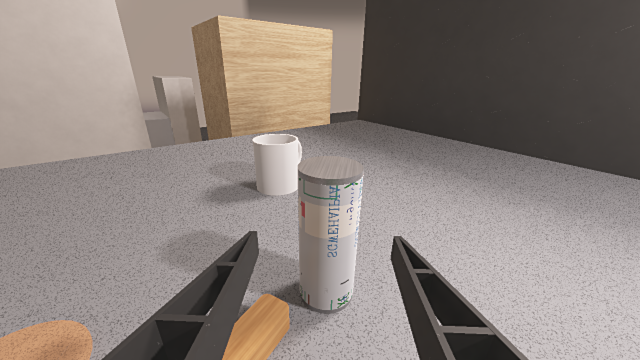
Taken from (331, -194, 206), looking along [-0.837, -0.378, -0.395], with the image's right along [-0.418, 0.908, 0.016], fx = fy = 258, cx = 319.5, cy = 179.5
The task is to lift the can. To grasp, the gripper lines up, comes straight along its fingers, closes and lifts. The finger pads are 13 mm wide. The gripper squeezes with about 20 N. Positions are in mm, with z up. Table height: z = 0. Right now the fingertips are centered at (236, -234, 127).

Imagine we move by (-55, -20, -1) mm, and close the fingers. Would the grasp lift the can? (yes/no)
no

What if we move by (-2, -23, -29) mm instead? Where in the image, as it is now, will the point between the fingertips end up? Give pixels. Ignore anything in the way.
(287, 274)

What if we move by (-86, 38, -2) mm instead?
(422, 193)
